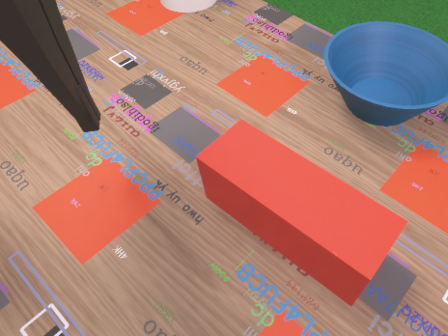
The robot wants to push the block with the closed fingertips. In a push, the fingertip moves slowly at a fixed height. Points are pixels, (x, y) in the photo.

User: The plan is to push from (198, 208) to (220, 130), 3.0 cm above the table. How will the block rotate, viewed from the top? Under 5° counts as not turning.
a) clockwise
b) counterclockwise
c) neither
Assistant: a
